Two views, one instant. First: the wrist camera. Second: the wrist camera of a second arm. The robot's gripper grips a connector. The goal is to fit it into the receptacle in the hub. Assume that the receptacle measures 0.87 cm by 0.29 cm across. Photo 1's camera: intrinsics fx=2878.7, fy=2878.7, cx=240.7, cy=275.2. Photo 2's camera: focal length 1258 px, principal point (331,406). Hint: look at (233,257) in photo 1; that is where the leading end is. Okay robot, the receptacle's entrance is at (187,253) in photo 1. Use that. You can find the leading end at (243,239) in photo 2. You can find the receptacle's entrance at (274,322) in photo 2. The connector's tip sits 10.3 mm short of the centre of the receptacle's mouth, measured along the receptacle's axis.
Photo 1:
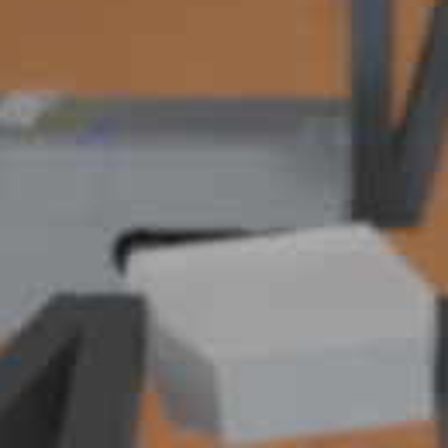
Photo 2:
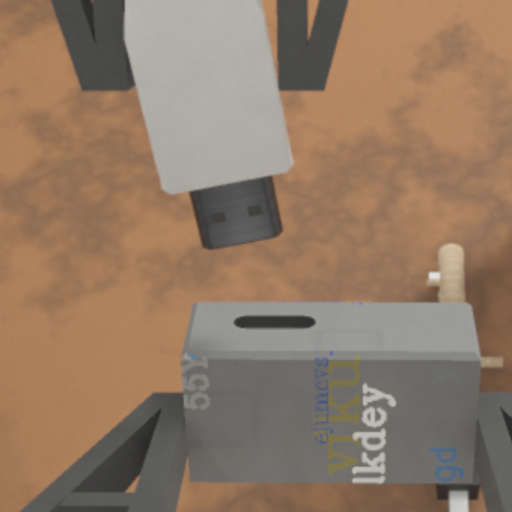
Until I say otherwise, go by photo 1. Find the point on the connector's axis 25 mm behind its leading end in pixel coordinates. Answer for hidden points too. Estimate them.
(313,372)
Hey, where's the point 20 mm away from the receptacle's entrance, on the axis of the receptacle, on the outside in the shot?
(173,331)
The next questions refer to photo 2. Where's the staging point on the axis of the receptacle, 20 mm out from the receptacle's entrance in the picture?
(269,140)
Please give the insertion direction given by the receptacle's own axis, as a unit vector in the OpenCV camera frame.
[0.00, 0.85, 0.53]
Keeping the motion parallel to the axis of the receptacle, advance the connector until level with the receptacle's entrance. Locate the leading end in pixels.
(246,330)
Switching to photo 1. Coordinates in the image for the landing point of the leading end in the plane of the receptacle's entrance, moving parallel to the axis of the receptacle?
(237,221)
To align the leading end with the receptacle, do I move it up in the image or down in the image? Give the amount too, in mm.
down, 1.9 mm
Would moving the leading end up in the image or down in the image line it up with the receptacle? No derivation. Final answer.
down
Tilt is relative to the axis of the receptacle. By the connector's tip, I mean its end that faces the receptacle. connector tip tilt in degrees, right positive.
-9
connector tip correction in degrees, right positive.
9
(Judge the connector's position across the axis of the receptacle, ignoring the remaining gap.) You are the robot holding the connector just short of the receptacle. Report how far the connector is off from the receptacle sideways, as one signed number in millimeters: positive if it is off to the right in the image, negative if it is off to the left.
+2.8 mm
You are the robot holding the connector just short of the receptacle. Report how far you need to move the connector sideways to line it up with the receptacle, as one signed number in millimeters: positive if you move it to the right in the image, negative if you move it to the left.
-2.8 mm
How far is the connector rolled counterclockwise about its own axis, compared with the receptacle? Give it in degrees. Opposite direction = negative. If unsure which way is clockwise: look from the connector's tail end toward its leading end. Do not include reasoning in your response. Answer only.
6
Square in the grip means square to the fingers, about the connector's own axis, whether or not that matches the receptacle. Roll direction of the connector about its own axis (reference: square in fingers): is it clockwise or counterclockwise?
counterclockwise
